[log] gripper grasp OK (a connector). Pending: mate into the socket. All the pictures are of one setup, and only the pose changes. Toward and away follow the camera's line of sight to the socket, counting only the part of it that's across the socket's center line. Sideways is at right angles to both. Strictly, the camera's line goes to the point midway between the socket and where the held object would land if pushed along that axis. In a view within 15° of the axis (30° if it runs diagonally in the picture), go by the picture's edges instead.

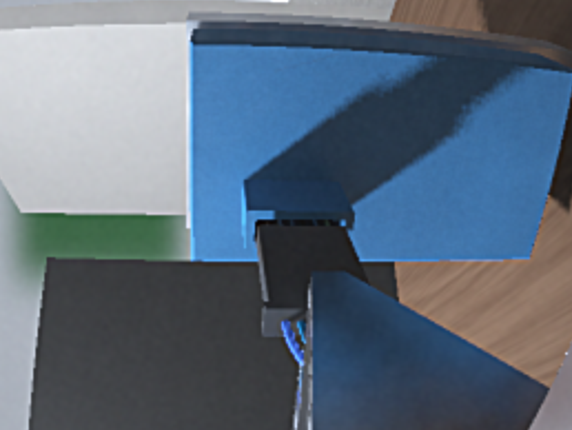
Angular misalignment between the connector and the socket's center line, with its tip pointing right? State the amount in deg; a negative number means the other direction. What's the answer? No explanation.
0

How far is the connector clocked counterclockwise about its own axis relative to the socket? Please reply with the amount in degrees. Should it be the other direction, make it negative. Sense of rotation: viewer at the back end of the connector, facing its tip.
0

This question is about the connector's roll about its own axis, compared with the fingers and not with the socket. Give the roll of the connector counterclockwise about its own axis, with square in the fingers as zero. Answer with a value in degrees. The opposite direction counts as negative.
0

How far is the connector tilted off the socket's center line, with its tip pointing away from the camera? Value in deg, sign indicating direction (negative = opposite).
0
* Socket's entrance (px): [299, 231]

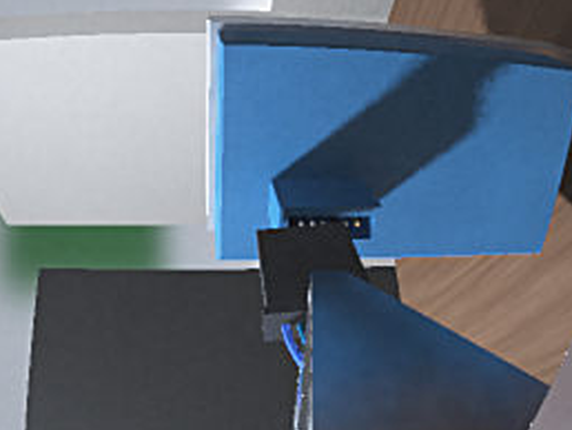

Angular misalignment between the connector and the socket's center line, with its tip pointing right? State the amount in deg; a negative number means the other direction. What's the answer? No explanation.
2

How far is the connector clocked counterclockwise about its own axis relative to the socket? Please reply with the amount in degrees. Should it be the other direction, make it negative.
6

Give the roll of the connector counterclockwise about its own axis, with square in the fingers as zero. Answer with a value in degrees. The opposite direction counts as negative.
6

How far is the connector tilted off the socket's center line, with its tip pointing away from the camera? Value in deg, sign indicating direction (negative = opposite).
0
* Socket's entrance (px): [331, 227]

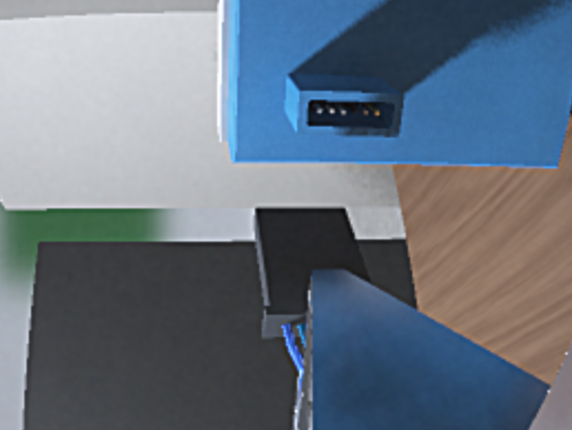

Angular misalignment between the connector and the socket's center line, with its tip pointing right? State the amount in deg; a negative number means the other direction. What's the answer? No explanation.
6

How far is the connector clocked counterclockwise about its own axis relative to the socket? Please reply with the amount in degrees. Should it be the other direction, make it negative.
0

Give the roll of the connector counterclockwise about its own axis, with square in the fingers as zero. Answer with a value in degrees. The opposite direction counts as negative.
0

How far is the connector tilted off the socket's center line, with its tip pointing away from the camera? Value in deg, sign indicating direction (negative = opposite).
-9
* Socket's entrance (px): [351, 114]

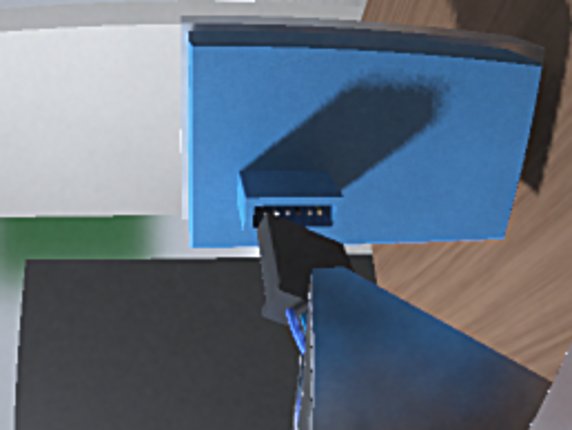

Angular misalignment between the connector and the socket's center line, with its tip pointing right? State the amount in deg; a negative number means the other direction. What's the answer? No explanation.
3

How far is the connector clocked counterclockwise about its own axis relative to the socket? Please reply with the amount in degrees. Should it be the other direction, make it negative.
-24

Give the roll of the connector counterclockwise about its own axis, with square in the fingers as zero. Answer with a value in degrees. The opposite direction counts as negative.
-24

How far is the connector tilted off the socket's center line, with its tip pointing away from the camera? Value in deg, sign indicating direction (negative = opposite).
2
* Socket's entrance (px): [294, 216]

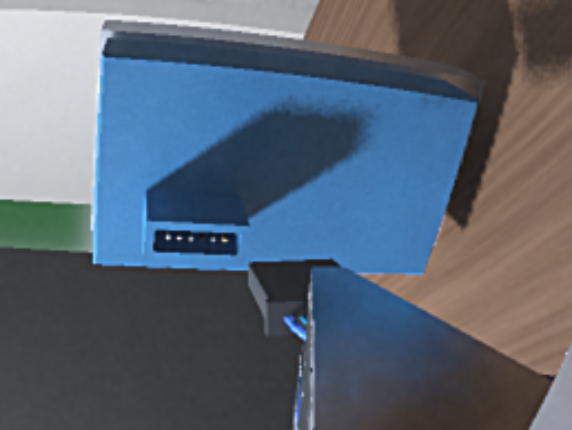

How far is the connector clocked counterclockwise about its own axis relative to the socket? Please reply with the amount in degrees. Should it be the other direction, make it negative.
6

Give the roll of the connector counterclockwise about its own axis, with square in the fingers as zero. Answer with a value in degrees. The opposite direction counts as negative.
1

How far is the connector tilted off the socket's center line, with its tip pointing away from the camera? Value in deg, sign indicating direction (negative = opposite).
20
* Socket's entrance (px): [197, 242]

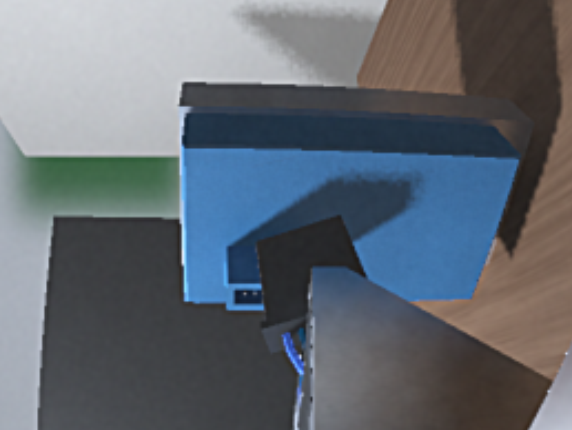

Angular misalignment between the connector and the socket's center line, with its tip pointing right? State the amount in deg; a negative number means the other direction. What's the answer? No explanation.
-2

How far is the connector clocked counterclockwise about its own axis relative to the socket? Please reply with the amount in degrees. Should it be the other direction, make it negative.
21

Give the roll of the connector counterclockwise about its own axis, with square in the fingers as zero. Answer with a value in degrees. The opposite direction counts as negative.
21

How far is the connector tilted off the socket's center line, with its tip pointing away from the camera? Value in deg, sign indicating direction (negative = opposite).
7
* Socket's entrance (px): [269, 297]

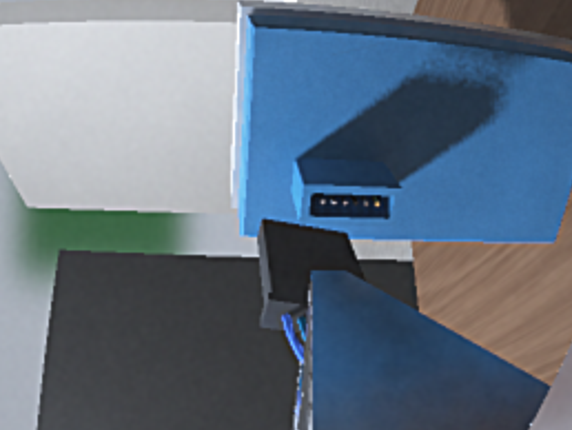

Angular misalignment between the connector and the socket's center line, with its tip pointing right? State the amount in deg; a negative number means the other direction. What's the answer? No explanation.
0

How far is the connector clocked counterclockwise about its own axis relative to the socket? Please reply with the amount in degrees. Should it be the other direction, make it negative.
-9

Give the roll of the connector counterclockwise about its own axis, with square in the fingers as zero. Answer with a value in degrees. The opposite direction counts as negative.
-10

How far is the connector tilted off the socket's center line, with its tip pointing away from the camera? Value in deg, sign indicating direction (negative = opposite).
0
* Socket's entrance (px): [351, 206]

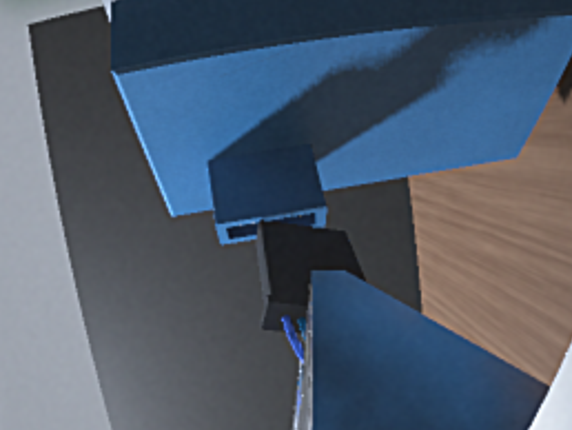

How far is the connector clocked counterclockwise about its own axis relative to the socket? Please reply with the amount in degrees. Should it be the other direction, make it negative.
-18

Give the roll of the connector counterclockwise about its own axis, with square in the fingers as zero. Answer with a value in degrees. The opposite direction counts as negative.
-8

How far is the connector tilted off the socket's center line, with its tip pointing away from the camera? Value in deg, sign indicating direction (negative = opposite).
35
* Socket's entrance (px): [272, 226]
